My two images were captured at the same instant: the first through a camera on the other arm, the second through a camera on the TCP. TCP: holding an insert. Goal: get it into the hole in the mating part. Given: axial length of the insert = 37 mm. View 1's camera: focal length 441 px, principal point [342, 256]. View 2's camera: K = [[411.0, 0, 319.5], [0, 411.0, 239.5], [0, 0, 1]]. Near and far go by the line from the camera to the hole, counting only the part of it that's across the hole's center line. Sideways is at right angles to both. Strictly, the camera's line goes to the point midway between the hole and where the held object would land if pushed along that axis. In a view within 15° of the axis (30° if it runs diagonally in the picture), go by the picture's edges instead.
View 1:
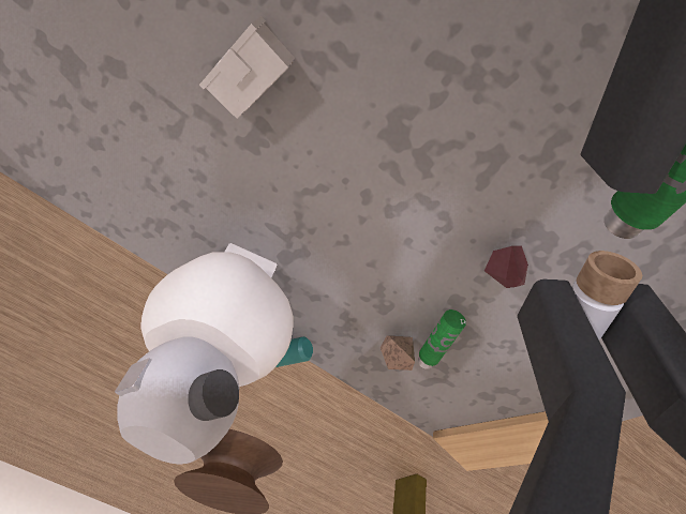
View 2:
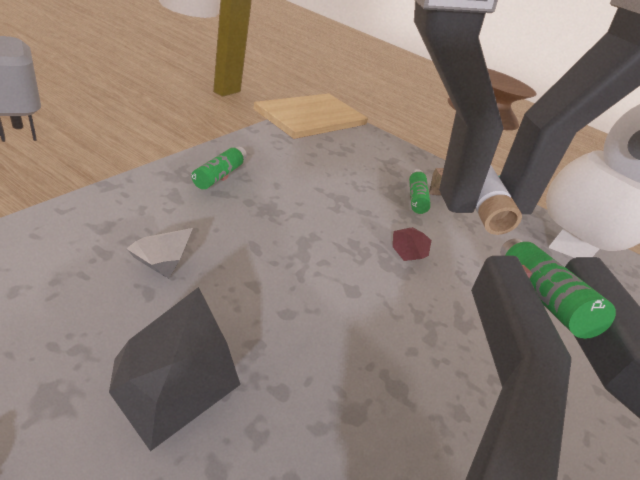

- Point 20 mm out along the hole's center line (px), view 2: [528, 267]
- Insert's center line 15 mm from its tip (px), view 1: [666, 179]

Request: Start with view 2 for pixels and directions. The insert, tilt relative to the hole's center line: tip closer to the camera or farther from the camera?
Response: Farther

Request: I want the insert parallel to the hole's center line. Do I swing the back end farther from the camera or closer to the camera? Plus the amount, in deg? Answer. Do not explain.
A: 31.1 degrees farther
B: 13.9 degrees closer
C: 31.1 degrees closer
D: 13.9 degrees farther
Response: D
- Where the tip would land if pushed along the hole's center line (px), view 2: [501, 230]
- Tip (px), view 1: [621, 224]
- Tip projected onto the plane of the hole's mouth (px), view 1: [603, 255]
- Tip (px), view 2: [512, 249]
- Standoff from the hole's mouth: 8.9 mm
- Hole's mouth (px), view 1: [614, 266]

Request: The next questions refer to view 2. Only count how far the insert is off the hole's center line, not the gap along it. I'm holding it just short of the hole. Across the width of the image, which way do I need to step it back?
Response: To the right.
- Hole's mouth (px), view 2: [503, 221]
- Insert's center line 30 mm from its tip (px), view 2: [573, 302]

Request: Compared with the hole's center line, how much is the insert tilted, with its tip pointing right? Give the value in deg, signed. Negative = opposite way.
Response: -12.4

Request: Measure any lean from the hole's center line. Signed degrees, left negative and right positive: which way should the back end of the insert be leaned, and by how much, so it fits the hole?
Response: -12.4°

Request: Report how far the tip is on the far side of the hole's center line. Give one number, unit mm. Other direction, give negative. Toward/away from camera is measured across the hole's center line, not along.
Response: 3.6

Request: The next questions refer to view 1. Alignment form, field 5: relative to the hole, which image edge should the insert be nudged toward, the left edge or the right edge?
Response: Right edge

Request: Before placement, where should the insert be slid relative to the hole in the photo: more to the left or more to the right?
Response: It should be slid more to the right.

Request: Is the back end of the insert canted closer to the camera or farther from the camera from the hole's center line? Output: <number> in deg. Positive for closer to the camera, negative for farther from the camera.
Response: 14.9

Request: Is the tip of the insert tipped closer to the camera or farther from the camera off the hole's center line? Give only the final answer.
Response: Farther
